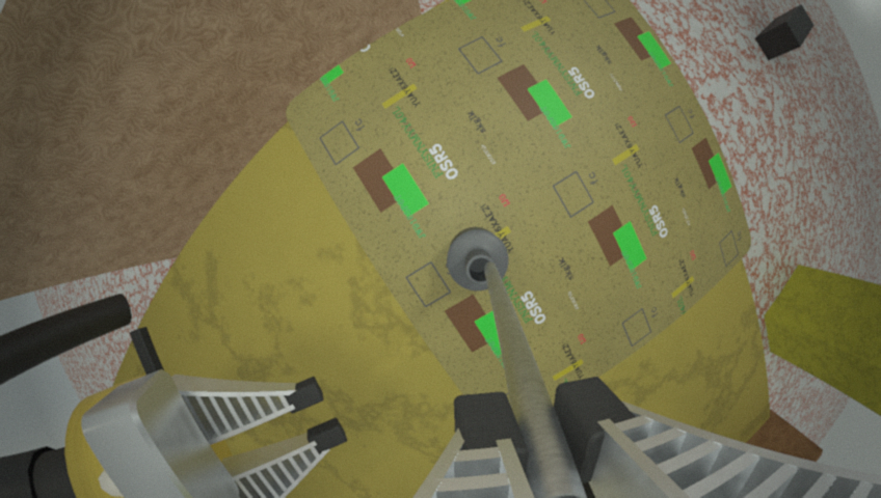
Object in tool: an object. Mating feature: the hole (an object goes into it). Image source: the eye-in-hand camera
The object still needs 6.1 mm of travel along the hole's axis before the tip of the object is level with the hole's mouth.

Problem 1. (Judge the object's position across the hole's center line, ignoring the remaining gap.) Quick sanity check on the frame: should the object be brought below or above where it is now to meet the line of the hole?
Below

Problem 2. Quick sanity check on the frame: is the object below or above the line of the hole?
Above

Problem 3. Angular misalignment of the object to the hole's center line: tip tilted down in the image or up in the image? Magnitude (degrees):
0°
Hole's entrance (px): x=481, y=269
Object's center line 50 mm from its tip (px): x=496, y=288
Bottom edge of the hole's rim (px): x=480, y=281
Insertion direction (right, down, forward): [0.06, -0.12, 0.99]
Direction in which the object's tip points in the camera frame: [0.10, -0.12, 0.99]
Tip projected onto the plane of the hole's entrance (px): x=489, y=266
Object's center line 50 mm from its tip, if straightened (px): x=500, y=288
